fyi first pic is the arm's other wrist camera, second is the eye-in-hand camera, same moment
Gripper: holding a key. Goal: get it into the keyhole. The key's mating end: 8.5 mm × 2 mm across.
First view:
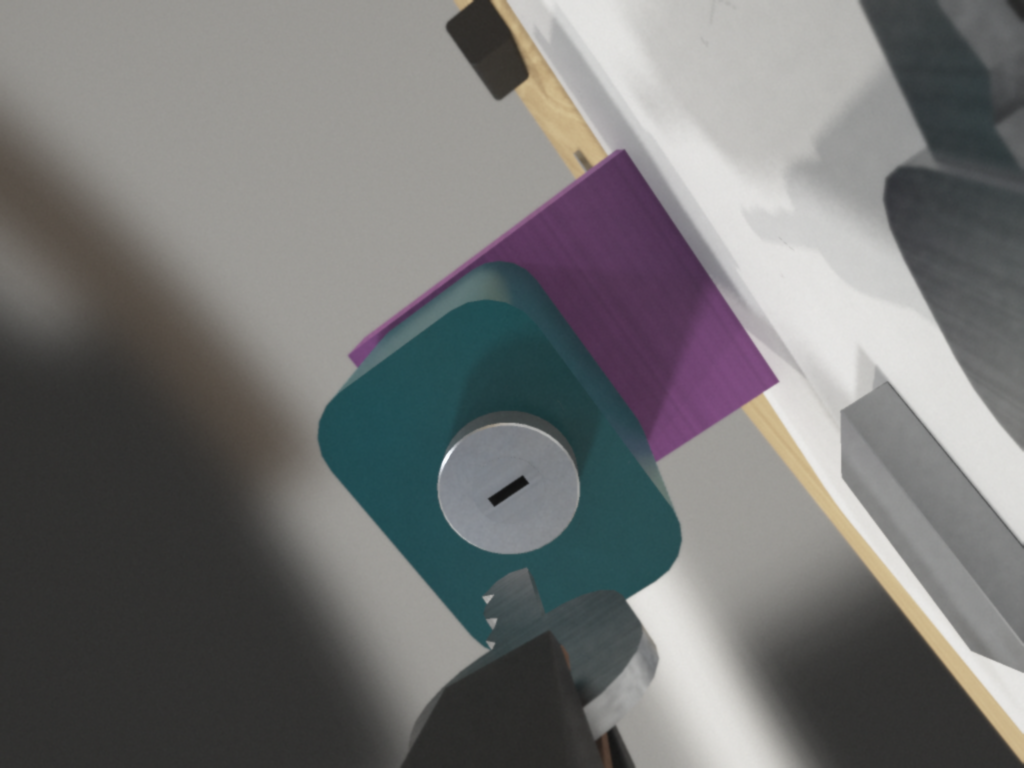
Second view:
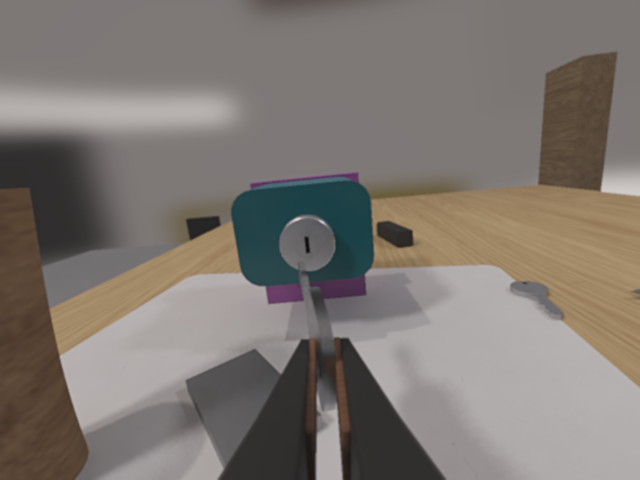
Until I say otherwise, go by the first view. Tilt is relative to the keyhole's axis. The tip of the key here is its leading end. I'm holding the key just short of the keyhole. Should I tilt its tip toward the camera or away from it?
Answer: Toward the camera.

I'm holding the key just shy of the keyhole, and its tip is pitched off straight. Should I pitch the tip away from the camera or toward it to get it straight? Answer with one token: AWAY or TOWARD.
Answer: TOWARD

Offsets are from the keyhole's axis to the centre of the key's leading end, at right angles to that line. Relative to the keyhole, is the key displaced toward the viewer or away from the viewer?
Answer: Away from the viewer

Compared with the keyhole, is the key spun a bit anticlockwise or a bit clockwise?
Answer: clockwise

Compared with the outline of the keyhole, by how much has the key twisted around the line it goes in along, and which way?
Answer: Clockwise, 4°.
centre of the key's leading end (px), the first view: [506, 582]
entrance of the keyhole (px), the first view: [508, 491]
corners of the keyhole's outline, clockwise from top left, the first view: [487, 498], [522, 474], [529, 483], [494, 506]
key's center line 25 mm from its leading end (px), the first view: [516, 635]
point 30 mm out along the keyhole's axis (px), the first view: [502, 565]
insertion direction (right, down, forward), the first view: [0.02, -0.29, 0.96]
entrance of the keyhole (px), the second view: [307, 244]
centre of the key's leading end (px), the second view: [300, 266]
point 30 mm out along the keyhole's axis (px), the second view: [304, 263]
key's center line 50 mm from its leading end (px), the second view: [324, 366]
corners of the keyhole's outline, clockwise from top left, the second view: [304, 236], [308, 236], [310, 253], [305, 253]
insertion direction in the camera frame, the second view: [0.00, -0.23, 0.97]
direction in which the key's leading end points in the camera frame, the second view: [-0.18, -0.42, 0.89]
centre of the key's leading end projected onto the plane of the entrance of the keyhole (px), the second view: [304, 245]
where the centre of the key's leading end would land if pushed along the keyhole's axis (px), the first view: [512, 495]

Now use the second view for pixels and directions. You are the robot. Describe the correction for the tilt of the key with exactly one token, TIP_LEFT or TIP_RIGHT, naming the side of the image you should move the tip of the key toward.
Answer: TIP_RIGHT

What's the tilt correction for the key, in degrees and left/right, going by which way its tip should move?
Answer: 10° right
